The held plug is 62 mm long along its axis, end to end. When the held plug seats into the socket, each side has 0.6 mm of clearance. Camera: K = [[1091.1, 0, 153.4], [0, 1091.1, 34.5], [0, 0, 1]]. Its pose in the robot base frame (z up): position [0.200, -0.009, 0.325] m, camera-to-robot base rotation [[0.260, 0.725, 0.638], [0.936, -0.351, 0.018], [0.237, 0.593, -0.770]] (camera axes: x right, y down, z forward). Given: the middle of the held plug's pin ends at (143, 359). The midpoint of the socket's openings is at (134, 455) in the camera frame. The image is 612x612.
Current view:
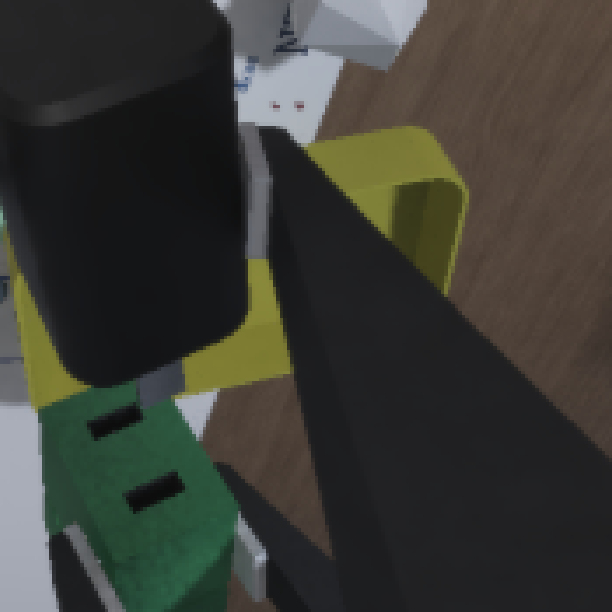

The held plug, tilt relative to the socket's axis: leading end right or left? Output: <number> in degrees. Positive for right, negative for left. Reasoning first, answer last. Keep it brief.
Leading end at (143, 359)
50 mm back along its center line: (94, 90)
If it were straight, that would be at (153, 58)
The difference has a component of 56.5 px left
At about 9.31 px/mm, that's 56.5 / 9.31 = 6.1 mm
Its tail end leans asin(6.1 / 50) = 7° that way, so its leading end points right
So: 7
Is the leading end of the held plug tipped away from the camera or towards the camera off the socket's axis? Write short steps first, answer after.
Leading end at (143, 359)
50 mm back along its center line: (94, 90)
If it were straight, that would be at (153, 58)
The difference has a component of 29.1 px towards the camera
At about 5.54 px/mm, that's 29.1 / 5.54 = 5.3 mm
Its tail end leans asin(5.3 / 50) = 6° that way, so its leading end points away from the camera
So: away
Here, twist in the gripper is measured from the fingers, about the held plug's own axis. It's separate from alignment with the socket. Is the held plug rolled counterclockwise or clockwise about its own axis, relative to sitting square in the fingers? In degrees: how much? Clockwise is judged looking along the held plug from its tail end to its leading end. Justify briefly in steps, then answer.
Across its leading end, its midline runs from (122, 368) to (164, 349)
Square in the fingers, that would run from (120, 360) to (166, 358)
So it's rolled about 24° counterclockwise
So: 24° counterclockwise
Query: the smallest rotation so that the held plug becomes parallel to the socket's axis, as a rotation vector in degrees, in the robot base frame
[-1, -4, -8]
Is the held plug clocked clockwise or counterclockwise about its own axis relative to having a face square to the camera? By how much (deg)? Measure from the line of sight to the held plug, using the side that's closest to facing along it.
14° counterclockwise
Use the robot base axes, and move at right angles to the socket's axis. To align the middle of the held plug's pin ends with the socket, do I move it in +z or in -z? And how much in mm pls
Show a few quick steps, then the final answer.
Move right ≈ -0.8 mm, along [0.28, 0.93, 0.25]
Move away from the camera ≈ -2.1 mm, along [0.12, 0.23, -0.97]
z: -0.8 × 0.25 + -2.1 × -0.97 = 1.8 mm
So: 1.8 mm +z
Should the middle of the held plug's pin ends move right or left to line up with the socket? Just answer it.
left
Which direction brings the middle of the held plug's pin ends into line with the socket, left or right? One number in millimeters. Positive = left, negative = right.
0.8
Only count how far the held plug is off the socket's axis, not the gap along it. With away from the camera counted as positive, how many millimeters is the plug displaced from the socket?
2.1 mm
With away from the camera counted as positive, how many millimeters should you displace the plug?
-2.1 mm
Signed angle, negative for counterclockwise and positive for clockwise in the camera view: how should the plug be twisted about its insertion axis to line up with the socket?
-3°
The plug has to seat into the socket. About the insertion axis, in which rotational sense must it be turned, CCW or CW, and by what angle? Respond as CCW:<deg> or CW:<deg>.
CCW:3
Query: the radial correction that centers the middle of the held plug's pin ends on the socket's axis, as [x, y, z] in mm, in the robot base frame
[-0.5, -1.3, 1.9]
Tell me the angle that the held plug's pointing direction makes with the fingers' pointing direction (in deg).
64
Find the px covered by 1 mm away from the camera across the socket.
6.2
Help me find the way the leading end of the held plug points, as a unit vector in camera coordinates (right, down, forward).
[0.10, 0.76, 0.64]
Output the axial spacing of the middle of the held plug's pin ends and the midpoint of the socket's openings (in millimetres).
18.2
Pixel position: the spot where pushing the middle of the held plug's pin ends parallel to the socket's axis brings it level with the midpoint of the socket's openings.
(141, 442)
